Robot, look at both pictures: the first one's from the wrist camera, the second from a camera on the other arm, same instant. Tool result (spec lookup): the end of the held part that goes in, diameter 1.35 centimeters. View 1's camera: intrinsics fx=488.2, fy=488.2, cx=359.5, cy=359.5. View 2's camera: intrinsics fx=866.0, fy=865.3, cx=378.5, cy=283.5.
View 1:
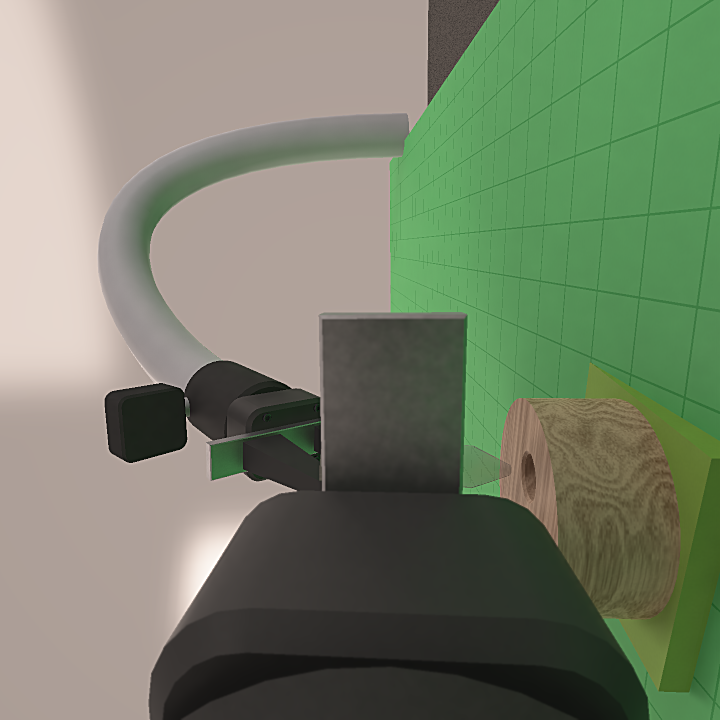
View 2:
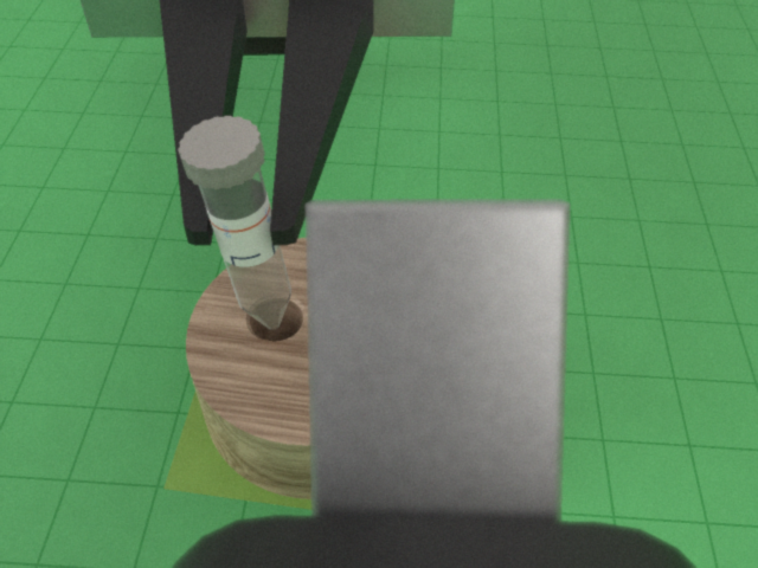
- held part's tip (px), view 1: [509, 470]
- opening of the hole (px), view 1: [528, 476]
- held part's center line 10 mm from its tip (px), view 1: [479, 467]
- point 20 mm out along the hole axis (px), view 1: [463, 475]
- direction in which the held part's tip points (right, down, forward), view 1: [1.00, 0.09, 0.00]
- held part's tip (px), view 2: [273, 324]
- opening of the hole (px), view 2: [276, 317]
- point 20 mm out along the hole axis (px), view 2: [268, 269]
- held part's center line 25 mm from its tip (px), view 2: [254, 259]
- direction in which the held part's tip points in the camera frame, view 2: [0.09, 0.65, 0.75]
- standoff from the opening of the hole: 4 mm
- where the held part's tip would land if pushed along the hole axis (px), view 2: [275, 334]
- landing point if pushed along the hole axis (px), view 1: [523, 470]
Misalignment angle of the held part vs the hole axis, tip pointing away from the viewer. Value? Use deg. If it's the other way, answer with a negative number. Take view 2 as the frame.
-4
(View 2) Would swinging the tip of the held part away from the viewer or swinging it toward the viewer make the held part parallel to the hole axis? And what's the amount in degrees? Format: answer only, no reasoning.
4° away
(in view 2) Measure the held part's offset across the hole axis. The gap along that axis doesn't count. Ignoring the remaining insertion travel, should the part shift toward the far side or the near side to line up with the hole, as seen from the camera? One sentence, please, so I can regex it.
It should shift toward the far side.
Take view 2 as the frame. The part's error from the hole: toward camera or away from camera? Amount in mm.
Toward camera, 5 mm.
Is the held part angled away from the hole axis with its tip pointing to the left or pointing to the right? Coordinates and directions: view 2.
right
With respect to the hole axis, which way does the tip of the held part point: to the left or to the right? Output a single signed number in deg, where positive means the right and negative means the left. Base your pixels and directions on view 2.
5
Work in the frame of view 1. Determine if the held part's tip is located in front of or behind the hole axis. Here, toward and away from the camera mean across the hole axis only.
behind
